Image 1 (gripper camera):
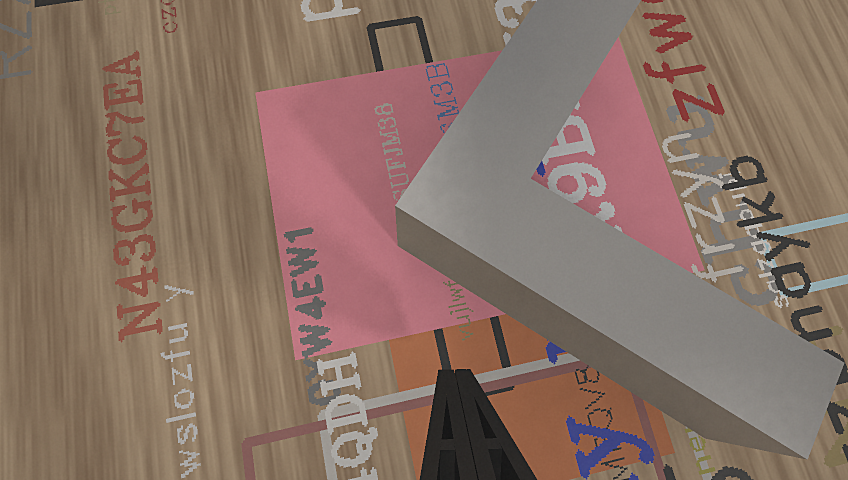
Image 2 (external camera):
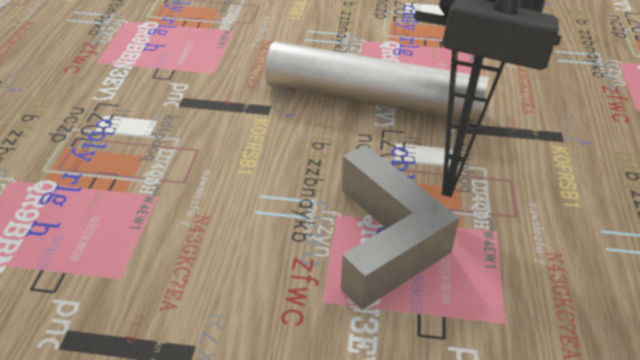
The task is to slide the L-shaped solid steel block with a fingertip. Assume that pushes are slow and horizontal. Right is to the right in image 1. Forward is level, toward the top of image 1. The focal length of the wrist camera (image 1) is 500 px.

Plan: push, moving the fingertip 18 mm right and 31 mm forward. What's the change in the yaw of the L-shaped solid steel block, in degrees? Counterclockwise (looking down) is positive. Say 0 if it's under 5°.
0
